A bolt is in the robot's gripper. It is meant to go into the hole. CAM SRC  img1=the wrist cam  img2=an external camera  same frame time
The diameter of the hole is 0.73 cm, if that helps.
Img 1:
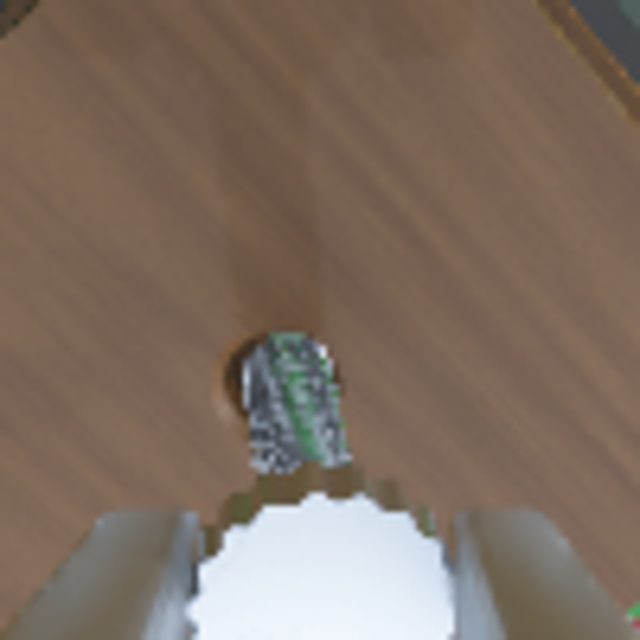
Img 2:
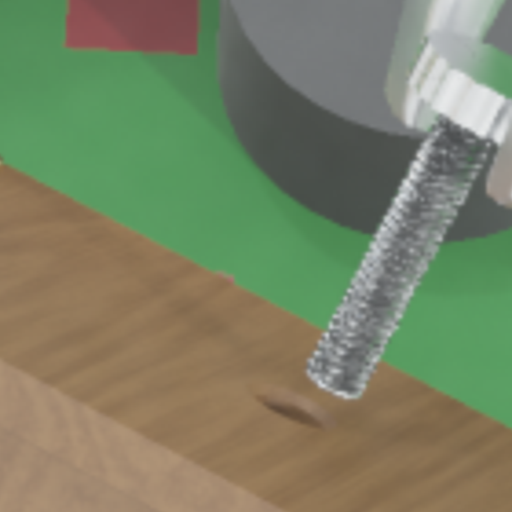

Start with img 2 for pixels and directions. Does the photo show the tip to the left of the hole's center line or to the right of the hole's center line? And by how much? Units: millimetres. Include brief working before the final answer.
Tip at (332, 383), hole at (291, 405)
Gap along the axis ≈ 3.3 mm
Pushed straight in, it lands at (317, 415)
Its miss has a component of 27.7 px to the right
Scale that way ≈ 10.7 px/mm
Offset = 27.7 / 10.7 = 2.6 mm
Answer: right, 2.6 mm

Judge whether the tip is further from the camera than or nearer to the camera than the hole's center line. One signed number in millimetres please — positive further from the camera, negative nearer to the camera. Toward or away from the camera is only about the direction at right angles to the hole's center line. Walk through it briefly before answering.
Img 2: tip at (332, 383), hole at (291, 405)
Img 1: tip at (287, 372), hole at (275, 387)
Let g be the gap along the axis, d the offset away from img 2's camera, and s the offset to the right in img 2
s ≈ 2.6 mm
In img 2 it looks 3.4 mm out along the axis: 0.96 g + 0.27 d = 3.4
In img 1 it looks 0.7 mm across the axis (right is positive): -0.86 d + 0.51 s = 0.7
Solving: g = 3.3 mm, d = 0.7 mm
Answer: +0.7

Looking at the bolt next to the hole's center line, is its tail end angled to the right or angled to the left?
right

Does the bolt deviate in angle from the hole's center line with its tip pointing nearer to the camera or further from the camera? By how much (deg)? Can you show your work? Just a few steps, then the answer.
If it were straight, the bolt would be seen about 75° from end-on
It's seen about 71° from end-on
Its tail end leans 75 - 71 = 4° nearer to the camera, so its tip points further from the camera
Answer: further, 4°

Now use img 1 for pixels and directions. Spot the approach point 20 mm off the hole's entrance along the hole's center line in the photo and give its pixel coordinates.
(264, 516)

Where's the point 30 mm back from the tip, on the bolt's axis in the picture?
(320, 582)

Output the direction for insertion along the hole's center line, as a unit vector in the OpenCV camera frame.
[0.00, -0.47, 0.88]

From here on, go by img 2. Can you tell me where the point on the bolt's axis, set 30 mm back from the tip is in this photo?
(477, 107)

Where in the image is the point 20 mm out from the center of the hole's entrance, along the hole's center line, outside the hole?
(378, 214)

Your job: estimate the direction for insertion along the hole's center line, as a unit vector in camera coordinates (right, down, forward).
[-0.40, 0.86, 0.32]

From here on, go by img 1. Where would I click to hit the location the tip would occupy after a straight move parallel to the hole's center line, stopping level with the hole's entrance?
(289, 353)

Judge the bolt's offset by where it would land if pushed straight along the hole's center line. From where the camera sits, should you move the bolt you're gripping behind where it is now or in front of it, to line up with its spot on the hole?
Behind

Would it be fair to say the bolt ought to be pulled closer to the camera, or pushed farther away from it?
pushed
